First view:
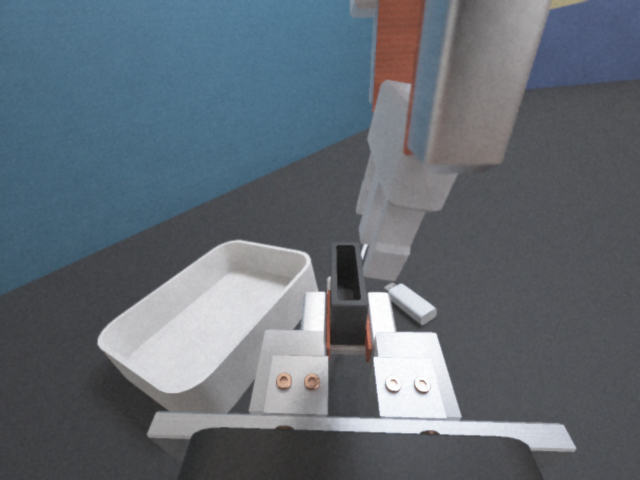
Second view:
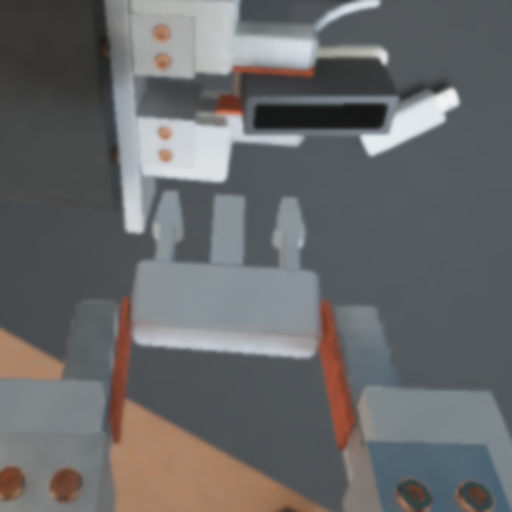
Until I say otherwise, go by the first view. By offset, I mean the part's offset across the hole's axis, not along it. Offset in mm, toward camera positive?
23.7 mm
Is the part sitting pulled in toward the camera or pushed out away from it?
Pulled in toward the camera, 23.7 mm.
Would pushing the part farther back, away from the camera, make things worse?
No
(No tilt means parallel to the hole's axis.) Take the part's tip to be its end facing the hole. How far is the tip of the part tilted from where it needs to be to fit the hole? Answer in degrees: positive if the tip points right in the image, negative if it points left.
-10°
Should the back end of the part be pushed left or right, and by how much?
Left, 10°
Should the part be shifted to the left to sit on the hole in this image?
Yes
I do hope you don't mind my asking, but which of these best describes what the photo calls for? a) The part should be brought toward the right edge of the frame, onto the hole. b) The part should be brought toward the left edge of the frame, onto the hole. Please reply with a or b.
b
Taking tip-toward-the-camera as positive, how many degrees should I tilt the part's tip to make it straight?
3 degrees
